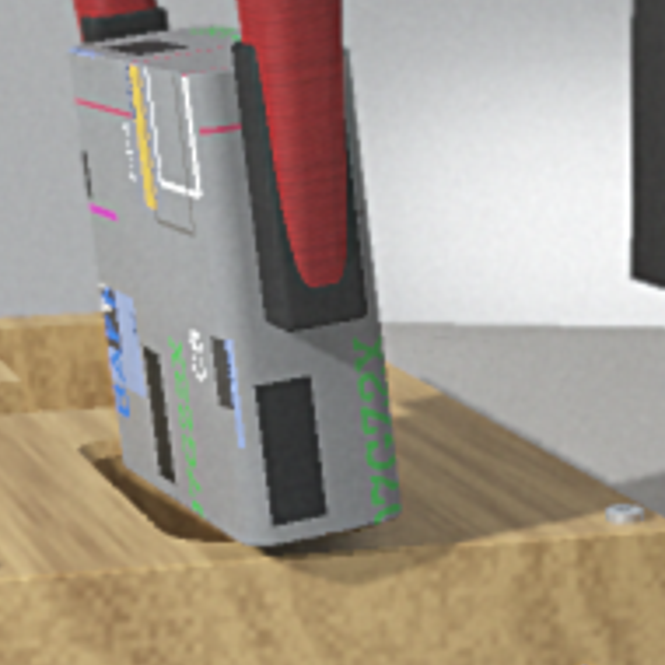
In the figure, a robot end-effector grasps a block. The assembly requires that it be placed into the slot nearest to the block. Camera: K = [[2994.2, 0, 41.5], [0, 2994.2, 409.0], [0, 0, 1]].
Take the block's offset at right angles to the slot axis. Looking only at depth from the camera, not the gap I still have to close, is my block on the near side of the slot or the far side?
It's on the near side.

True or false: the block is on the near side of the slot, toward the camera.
True

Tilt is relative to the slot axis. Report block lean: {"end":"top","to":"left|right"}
{"end":"top","to":"left"}

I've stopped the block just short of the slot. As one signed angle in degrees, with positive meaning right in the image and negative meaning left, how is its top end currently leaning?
-6°

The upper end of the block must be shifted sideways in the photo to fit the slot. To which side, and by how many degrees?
Right, 6°

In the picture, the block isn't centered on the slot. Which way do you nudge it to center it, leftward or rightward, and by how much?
Leftward, 4 mm

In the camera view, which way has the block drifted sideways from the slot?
To the right
